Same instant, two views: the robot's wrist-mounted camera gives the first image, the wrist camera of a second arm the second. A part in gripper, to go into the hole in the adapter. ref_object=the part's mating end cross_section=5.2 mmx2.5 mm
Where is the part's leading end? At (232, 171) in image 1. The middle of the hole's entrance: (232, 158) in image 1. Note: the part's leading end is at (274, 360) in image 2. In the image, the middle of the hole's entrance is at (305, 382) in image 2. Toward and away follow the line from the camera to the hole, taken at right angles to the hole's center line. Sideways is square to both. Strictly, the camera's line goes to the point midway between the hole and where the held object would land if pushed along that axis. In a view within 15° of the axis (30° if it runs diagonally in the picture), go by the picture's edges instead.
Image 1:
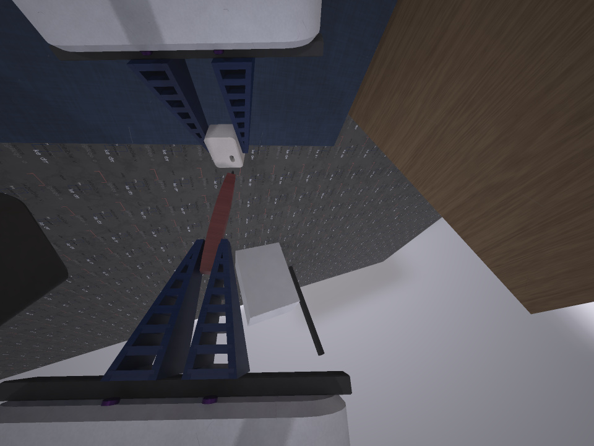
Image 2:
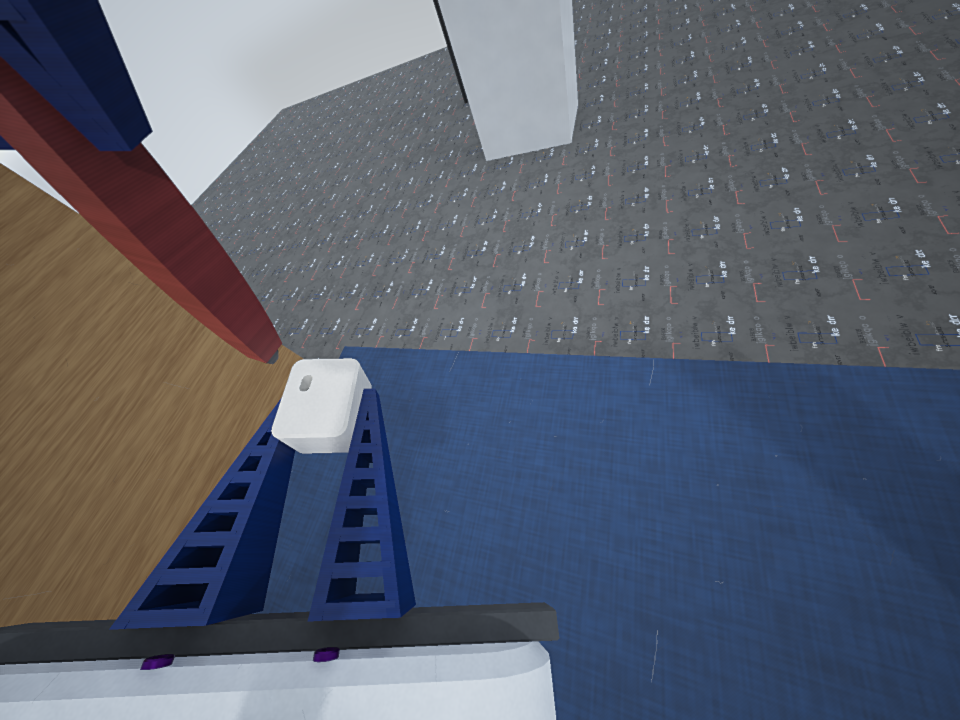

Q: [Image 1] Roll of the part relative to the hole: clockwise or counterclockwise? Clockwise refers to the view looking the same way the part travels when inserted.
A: Clockwise

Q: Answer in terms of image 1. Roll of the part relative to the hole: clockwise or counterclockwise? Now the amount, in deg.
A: Clockwise, 18°

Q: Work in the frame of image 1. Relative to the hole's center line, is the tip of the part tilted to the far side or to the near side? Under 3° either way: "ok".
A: ok

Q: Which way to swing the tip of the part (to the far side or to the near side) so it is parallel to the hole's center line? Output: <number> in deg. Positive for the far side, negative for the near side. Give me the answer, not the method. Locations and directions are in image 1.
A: 1

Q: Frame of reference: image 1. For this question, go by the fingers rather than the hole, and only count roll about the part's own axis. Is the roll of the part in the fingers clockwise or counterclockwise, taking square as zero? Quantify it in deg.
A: Clockwise, 18°

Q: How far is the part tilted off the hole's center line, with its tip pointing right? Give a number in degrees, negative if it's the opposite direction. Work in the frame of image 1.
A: 2

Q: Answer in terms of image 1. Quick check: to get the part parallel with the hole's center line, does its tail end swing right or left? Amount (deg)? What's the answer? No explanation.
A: Right, 2°

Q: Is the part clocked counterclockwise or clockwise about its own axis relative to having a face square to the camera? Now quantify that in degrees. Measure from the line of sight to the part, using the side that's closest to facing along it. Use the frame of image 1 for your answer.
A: Can't tell exactly from this view: somewhere between 1° clockwise and 44° counterclockwise. A closer look or another angle would help.

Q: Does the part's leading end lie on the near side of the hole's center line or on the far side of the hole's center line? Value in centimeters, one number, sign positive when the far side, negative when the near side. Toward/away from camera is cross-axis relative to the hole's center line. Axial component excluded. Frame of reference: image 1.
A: -0.1

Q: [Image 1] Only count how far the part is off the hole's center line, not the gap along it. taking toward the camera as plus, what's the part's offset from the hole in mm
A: +1 mm
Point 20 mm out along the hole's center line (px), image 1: (227, 178)
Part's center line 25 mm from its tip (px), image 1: (225, 199)
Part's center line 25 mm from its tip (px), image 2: (218, 297)
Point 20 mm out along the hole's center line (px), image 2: (272, 347)
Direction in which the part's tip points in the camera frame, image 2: [-0.06, 0.54, 0.84]
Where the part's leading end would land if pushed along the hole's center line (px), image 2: (297, 383)
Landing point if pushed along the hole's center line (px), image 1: (235, 158)

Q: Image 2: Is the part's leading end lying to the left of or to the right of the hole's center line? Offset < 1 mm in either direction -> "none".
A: Left

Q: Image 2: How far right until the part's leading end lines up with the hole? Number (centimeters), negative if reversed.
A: 0.2
